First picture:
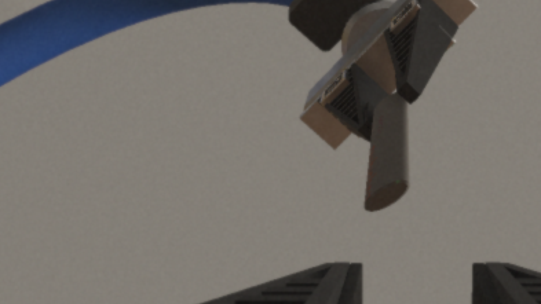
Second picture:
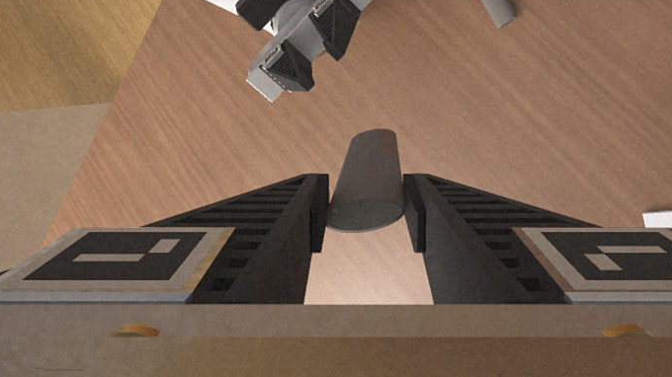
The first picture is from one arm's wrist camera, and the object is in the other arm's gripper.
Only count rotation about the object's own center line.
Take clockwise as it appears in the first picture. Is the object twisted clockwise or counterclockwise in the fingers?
Clockwise
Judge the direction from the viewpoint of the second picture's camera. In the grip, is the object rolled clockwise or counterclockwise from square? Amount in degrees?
Counterclockwise, 11.4°
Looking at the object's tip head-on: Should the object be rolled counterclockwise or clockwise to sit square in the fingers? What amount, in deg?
Counterclockwise, 11.4°
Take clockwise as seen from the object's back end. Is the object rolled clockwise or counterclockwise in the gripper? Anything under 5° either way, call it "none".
Counterclockwise
